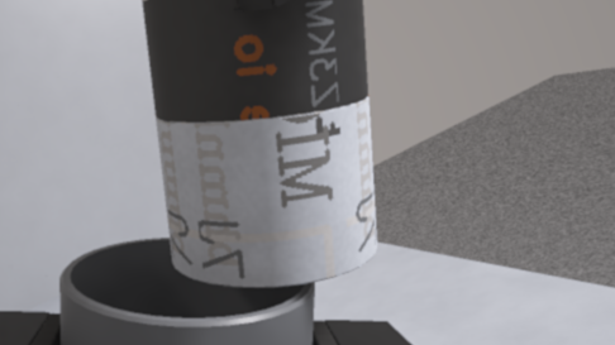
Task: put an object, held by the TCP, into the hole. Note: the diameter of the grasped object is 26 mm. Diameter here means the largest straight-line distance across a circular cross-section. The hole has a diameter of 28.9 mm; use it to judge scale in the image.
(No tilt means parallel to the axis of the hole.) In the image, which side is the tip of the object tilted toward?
Right
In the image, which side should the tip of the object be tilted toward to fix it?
Left
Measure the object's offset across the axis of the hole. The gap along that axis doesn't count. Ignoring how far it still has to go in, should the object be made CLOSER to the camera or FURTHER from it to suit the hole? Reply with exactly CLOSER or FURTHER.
CLOSER
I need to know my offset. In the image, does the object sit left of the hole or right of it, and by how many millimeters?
Right of it, 11 mm
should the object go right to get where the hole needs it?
no
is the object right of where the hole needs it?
yes
